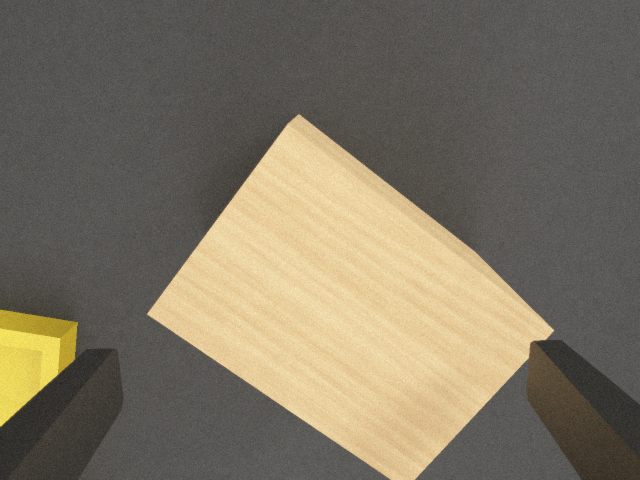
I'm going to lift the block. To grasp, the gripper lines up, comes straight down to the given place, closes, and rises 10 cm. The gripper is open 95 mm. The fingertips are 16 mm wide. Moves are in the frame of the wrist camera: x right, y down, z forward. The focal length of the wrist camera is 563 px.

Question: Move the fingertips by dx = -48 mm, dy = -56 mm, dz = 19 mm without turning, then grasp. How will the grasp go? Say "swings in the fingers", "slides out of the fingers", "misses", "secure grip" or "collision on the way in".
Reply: collision on the way in
